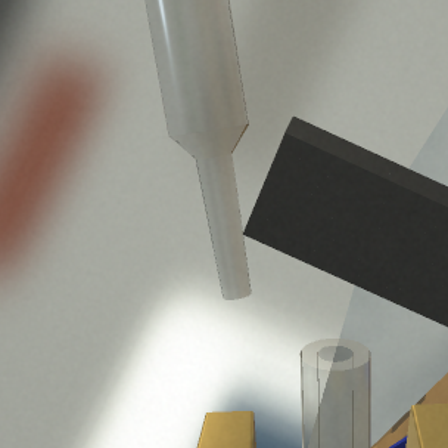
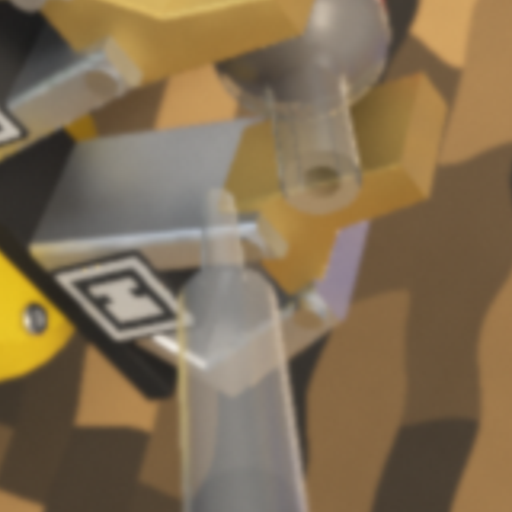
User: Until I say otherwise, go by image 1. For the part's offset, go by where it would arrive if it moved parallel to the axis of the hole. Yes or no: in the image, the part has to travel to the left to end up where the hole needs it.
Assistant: No
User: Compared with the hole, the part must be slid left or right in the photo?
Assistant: Right
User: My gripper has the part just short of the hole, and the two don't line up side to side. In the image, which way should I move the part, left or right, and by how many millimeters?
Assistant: Right, 12 mm
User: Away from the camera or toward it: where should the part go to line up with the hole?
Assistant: Away from it
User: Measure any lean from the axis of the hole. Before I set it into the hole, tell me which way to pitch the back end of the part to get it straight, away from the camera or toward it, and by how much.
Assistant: Toward the camera by 5.5°
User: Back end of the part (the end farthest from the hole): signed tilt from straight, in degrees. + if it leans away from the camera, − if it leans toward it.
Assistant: 5.5°
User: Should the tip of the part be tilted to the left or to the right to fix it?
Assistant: The tip should be tilted to the left.
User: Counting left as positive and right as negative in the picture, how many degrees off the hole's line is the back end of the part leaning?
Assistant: 7.4°
